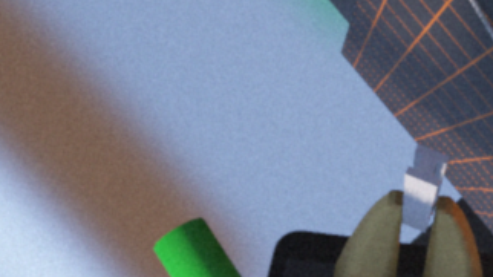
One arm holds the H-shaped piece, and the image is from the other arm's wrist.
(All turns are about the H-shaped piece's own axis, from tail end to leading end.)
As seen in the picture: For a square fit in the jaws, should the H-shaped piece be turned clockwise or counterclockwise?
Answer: counterclockwise
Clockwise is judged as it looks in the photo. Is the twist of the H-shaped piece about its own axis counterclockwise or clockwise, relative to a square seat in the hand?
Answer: clockwise
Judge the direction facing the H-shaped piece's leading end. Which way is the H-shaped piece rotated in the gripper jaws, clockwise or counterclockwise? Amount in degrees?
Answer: clockwise, 16°
